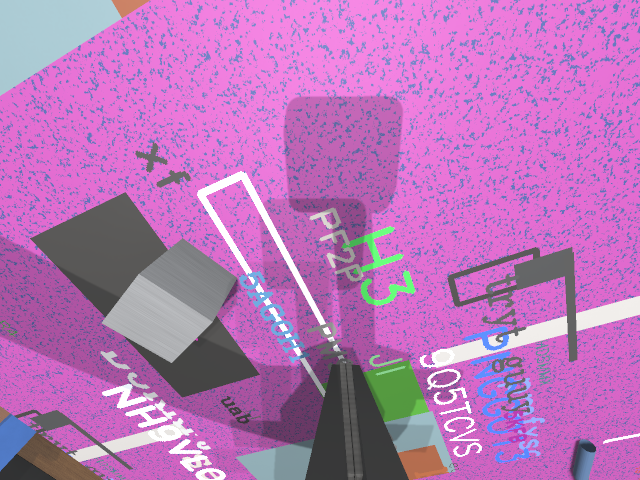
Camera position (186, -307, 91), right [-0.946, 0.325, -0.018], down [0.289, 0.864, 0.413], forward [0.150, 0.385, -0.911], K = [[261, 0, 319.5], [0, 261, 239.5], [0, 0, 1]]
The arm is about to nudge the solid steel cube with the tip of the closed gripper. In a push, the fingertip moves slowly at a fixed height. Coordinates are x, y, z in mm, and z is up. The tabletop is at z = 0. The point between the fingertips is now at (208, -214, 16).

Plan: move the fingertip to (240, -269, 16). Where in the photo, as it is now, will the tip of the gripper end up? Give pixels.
(212, 290)

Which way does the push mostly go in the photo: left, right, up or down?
left

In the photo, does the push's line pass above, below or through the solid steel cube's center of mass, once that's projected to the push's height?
Above it

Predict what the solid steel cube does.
It slides, and turns counterclockwise by about 30° (seen from above).

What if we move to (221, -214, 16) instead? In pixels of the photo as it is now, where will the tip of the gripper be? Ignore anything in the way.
(315, 381)

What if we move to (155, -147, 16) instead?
(490, 444)
